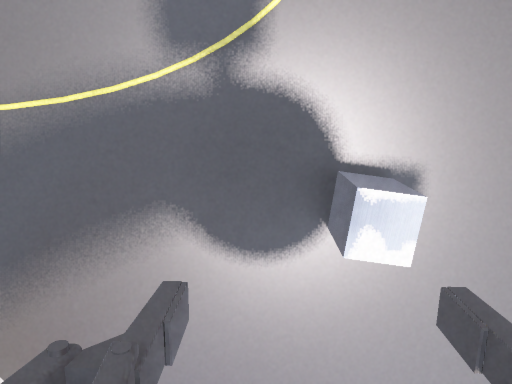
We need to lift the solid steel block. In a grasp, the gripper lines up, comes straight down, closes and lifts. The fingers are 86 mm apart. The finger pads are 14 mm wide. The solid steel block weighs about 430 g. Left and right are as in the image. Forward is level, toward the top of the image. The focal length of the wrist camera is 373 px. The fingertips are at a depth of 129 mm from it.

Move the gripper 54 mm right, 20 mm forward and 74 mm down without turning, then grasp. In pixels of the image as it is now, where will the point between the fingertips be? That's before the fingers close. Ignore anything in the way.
(399, 197)

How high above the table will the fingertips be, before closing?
26 mm

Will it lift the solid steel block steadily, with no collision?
Yes

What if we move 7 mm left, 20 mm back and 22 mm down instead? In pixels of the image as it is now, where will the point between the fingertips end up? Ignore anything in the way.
(288, 320)

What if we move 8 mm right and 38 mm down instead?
(320, 260)

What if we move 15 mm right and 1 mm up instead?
(356, 304)
